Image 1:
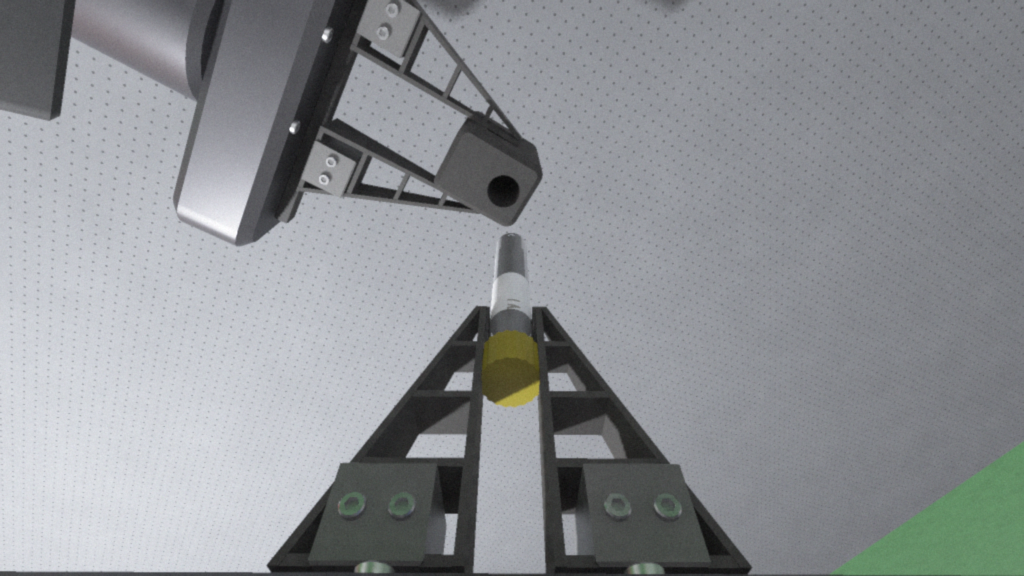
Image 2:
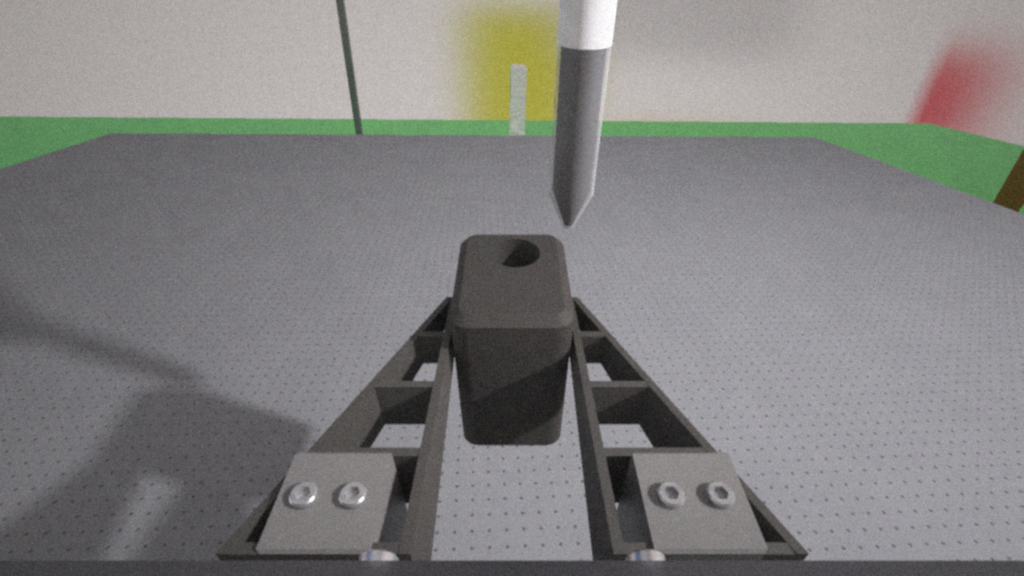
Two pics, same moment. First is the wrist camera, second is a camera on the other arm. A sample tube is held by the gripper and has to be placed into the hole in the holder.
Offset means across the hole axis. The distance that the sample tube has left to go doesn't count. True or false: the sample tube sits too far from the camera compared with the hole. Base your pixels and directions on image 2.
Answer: True
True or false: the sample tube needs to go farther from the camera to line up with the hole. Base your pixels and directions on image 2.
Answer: False
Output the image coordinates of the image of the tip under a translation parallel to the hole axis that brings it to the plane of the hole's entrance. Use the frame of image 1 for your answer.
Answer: [511, 236]
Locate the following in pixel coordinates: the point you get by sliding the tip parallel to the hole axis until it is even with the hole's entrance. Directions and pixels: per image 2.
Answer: [567, 227]
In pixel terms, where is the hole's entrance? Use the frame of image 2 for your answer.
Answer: [515, 252]
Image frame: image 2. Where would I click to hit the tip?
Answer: [567, 226]
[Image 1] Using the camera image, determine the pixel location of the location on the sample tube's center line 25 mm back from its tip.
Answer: [511, 261]
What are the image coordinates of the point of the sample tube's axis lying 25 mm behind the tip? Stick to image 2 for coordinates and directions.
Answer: [575, 140]
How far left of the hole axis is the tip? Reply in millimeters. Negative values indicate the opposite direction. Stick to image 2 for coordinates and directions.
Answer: -14
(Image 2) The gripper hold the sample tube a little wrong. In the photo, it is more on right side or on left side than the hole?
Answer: Right side
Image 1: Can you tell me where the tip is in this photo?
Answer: [511, 237]
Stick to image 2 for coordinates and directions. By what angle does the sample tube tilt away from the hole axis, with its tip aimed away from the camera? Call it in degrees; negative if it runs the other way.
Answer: 0
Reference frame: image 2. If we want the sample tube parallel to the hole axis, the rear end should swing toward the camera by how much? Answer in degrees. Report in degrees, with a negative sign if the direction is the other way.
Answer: 0
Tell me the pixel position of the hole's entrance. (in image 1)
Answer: [503, 191]
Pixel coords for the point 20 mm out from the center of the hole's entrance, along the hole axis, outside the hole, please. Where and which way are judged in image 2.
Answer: [516, 183]
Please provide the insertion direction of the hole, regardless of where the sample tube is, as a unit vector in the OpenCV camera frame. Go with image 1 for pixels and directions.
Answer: [0.00, -0.46, 0.89]
